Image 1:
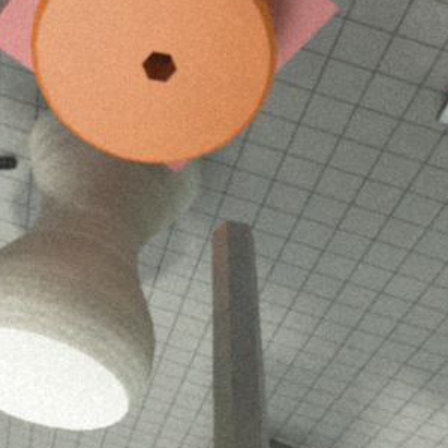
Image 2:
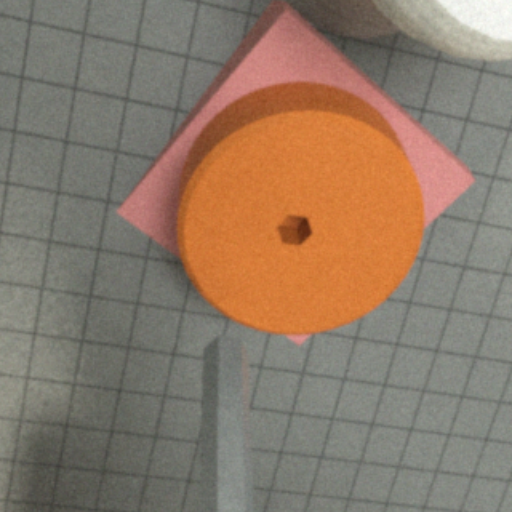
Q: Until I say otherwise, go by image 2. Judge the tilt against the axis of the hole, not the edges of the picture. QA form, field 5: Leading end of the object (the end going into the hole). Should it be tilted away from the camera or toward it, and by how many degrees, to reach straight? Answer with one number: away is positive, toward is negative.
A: 3°

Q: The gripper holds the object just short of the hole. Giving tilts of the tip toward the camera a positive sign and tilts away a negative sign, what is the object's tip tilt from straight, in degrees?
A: +3°

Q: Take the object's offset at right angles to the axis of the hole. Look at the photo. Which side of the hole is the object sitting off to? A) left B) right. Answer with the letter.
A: A

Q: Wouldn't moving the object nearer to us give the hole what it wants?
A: No

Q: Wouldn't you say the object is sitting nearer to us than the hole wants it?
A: Yes
